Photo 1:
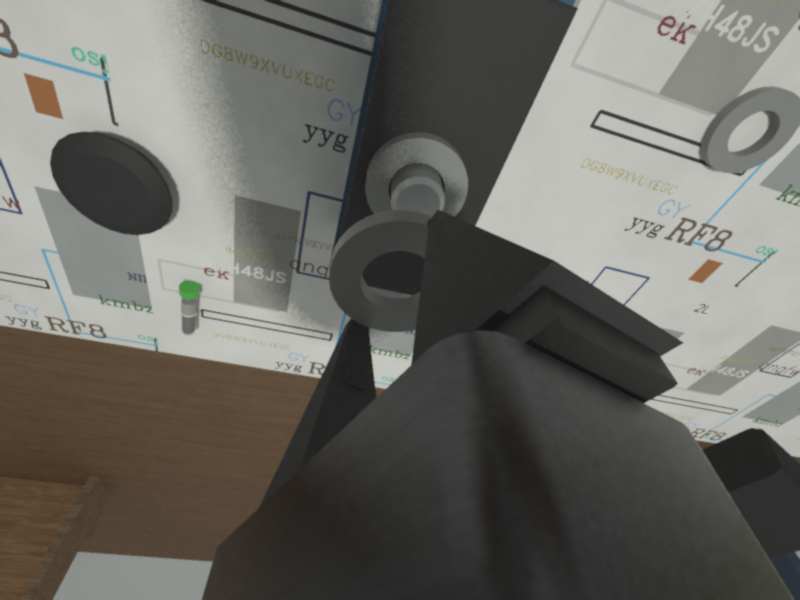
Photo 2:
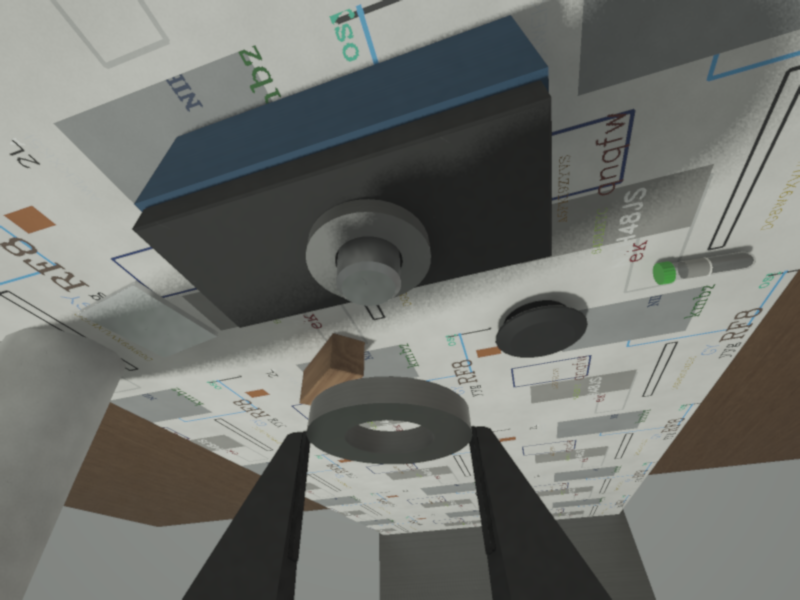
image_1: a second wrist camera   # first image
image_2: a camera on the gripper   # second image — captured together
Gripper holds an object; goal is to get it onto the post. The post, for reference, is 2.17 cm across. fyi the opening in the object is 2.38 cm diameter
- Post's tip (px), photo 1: (417, 204)
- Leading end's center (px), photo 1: (398, 270)
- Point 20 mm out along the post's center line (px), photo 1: (420, 231)
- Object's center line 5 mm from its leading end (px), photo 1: (398, 279)
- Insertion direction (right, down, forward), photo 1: [0.00, -0.67, 0.74]
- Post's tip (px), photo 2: (368, 289)
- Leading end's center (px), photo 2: (389, 414)
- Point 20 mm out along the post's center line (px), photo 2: (367, 339)
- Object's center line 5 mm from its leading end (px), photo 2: (389, 432)
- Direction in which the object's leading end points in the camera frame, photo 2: [0.01, -0.77, 0.64]
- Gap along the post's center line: 40.7 mm
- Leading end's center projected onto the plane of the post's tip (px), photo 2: (386, 300)
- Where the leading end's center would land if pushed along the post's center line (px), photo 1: (397, 208)
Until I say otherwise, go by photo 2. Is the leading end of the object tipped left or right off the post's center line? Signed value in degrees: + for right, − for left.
2
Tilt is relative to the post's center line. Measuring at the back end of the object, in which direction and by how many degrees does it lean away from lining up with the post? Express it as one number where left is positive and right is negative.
+2°
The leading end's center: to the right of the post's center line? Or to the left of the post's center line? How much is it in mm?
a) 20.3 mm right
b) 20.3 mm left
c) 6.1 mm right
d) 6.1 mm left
c
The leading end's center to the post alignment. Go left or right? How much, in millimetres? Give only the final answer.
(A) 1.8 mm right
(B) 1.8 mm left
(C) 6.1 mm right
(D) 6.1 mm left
D
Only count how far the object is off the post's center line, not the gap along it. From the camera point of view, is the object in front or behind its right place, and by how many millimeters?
Behind, 5.9 mm
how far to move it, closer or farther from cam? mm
closer, 5.9 mm
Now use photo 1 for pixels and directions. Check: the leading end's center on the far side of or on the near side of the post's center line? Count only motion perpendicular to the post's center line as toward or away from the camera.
Far side
